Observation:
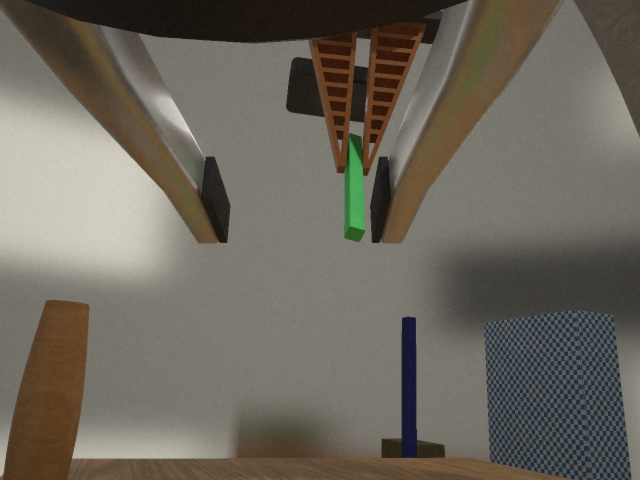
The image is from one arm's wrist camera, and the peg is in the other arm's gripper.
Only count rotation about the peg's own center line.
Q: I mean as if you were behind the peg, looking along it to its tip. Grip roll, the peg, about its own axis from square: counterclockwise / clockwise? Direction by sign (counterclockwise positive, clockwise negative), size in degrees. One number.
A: +14
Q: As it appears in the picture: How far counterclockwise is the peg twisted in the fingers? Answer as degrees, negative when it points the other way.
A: -14
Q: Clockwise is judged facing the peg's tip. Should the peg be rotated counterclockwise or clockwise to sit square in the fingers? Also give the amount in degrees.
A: counterclockwise, 14 degrees
